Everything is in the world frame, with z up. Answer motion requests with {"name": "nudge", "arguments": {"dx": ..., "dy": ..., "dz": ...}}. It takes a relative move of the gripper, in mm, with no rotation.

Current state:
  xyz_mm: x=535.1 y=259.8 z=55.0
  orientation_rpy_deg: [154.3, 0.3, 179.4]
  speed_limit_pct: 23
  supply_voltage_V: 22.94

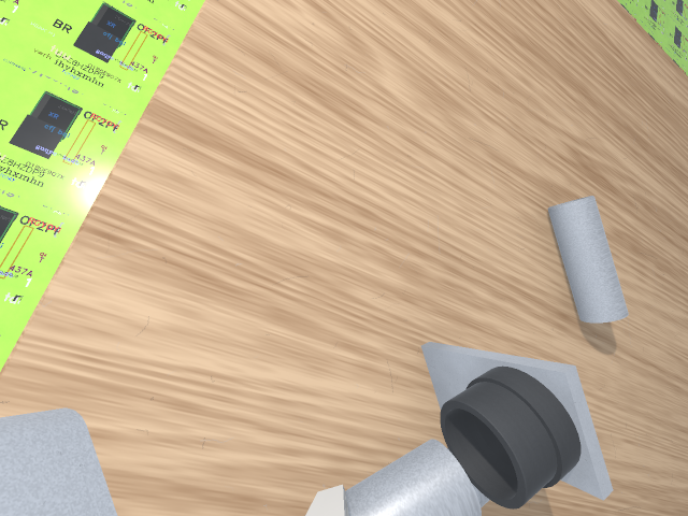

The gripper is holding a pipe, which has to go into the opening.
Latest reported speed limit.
23%

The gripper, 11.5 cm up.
{"name": "nudge", "arguments": {"dx": 0.0, "dy": 0.0, "dz": 115.0}}
